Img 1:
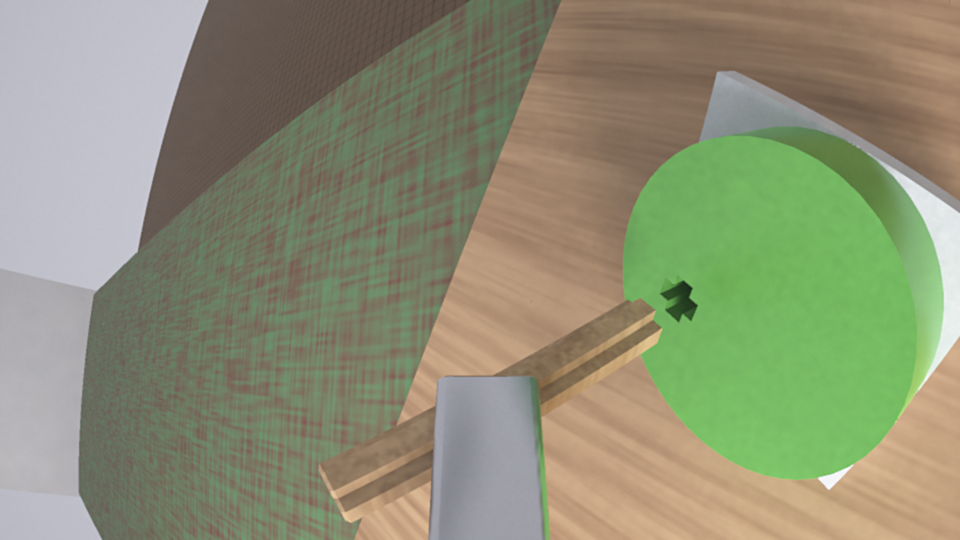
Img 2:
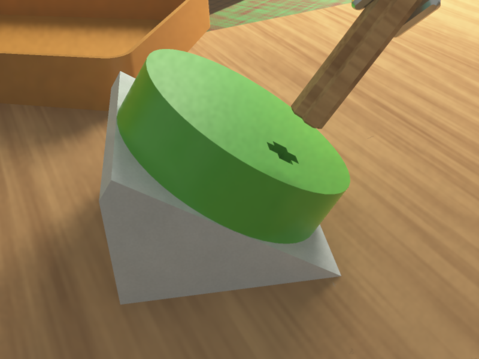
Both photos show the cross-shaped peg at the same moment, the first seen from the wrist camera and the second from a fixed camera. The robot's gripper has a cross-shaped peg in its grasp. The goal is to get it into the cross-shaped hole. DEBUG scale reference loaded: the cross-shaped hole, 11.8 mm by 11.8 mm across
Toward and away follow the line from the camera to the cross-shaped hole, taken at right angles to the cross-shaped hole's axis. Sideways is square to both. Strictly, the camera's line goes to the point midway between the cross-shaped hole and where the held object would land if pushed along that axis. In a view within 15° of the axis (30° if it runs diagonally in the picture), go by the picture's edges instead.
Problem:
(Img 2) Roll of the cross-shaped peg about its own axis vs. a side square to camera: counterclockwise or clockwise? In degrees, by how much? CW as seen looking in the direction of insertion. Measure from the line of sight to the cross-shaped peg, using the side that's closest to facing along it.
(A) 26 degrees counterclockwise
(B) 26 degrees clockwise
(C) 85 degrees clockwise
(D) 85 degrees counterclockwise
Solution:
A
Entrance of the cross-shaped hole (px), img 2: (282, 152)
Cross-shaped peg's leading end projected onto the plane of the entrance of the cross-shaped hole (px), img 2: (282, 151)
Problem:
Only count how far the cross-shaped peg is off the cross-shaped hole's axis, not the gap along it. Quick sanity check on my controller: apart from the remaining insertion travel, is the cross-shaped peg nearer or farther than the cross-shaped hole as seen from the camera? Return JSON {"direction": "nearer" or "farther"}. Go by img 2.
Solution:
{"direction": "farther"}
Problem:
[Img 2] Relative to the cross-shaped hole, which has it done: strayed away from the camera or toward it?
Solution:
away
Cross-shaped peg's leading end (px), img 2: (304, 119)
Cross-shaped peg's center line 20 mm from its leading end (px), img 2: (343, 68)
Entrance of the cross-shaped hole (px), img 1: (678, 299)
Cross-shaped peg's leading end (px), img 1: (644, 319)
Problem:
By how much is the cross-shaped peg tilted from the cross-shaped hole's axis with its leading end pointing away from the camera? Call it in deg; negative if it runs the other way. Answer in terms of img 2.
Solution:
-5
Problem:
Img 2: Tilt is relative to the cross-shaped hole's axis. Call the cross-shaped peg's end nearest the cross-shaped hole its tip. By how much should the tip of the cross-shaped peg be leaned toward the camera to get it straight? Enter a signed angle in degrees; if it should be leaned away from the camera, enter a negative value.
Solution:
-5°
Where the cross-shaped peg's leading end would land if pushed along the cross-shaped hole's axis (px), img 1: (680, 301)
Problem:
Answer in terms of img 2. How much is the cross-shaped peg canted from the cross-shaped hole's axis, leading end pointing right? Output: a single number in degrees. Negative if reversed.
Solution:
-3
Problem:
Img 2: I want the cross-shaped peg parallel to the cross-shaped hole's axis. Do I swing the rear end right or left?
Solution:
Left
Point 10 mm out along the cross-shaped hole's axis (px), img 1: (651, 312)
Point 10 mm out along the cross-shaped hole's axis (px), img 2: (299, 128)
